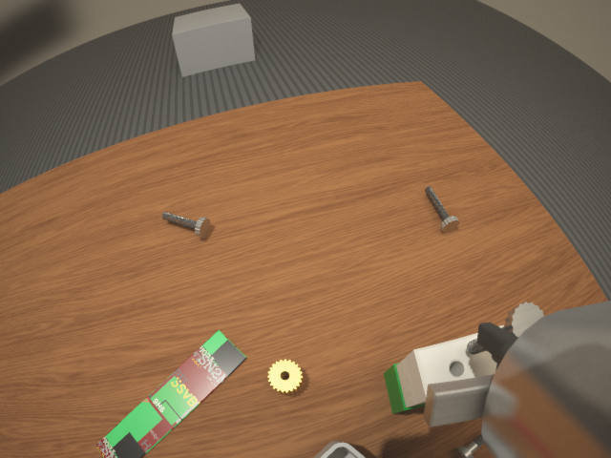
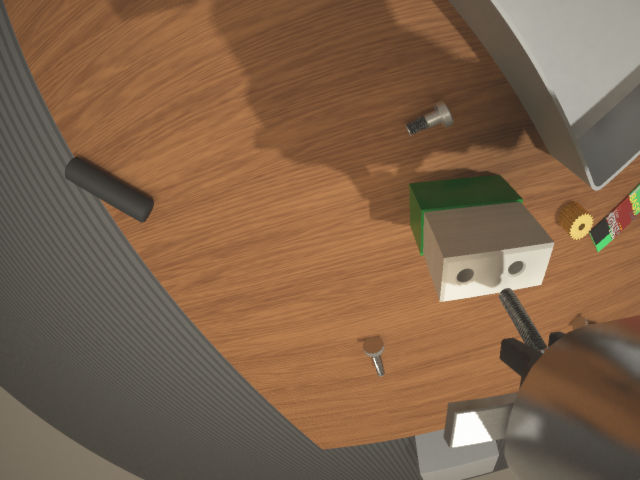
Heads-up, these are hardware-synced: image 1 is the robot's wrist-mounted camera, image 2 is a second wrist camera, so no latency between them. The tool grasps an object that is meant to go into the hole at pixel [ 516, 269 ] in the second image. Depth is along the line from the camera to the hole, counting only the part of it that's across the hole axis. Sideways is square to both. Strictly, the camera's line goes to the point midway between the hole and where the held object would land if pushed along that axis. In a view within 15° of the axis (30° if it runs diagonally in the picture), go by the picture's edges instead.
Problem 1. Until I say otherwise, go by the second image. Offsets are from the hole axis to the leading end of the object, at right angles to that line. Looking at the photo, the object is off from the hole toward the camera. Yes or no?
No
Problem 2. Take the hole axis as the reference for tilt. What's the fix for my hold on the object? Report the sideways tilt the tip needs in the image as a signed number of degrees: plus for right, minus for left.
4°
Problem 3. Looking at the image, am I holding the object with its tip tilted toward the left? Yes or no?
Yes
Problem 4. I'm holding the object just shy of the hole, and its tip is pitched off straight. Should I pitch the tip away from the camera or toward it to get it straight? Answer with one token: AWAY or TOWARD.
TOWARD
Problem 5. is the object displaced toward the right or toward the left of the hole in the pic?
toward the left
